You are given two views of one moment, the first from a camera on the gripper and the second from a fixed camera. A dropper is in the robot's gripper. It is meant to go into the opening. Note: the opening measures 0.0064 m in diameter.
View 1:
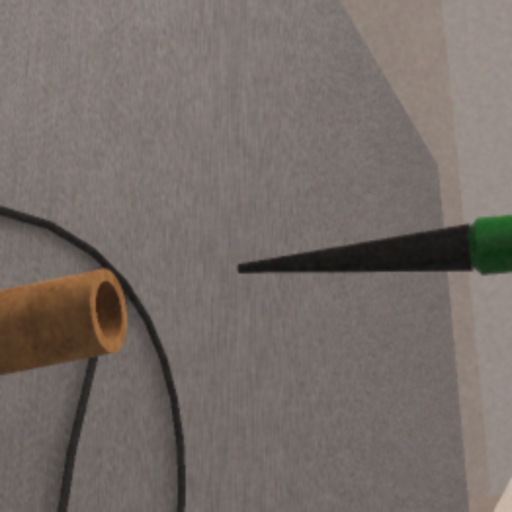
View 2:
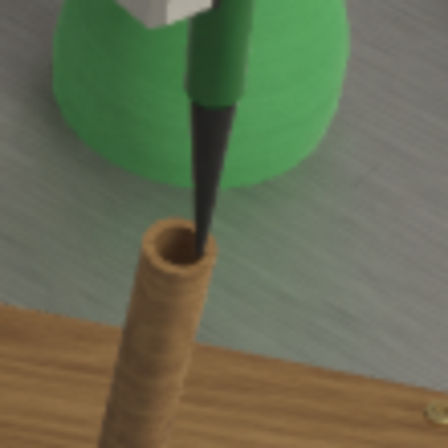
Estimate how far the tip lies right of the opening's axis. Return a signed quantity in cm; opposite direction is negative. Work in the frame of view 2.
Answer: 0.24
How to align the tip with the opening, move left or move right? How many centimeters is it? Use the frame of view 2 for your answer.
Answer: 0.24 cm left
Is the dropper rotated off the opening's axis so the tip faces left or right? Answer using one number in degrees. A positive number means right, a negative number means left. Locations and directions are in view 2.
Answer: 5.7
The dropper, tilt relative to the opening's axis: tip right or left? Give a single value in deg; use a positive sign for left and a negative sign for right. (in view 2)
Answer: -5.7
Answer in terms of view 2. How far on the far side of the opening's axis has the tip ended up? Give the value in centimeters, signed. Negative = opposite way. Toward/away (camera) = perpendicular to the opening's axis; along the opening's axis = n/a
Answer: -1.06
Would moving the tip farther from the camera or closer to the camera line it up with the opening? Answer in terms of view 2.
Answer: farther
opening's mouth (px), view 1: (109, 310)
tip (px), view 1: (238, 268)
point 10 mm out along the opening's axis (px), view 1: (196, 293)
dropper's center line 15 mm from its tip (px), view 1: (368, 256)
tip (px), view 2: (200, 251)
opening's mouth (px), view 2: (179, 245)
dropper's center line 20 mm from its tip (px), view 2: (210, 134)
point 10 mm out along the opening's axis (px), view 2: (193, 188)
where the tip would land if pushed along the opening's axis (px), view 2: (184, 315)
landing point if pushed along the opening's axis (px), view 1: (145, 287)
